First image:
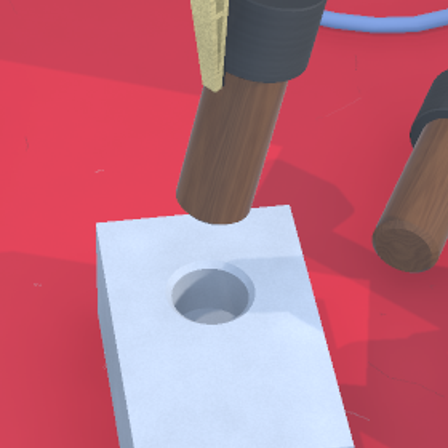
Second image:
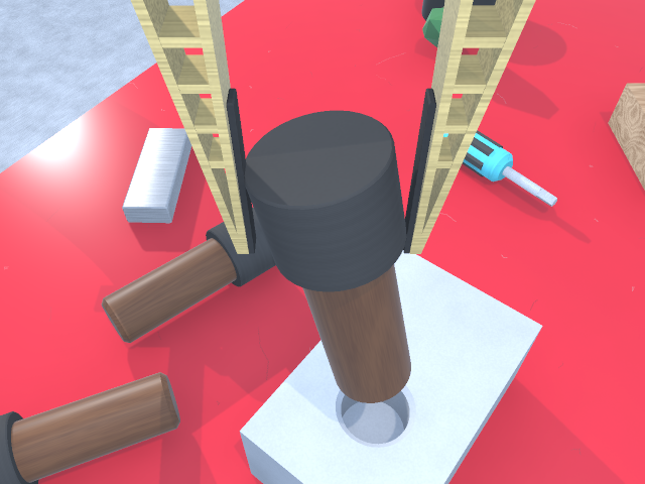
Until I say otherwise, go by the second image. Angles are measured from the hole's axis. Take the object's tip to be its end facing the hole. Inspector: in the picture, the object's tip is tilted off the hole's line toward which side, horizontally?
Right
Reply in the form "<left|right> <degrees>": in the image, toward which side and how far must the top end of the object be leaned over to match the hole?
right 12
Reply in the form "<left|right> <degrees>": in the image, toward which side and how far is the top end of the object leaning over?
left 12
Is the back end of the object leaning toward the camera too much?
No
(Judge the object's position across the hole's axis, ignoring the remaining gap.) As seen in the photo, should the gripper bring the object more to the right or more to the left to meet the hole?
It should bring it more to the right.
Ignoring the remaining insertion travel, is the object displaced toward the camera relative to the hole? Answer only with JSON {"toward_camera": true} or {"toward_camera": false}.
{"toward_camera": true}
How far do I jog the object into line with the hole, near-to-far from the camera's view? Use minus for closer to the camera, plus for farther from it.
+4.1 mm
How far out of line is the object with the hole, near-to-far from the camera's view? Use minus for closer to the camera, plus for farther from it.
-4.1 mm
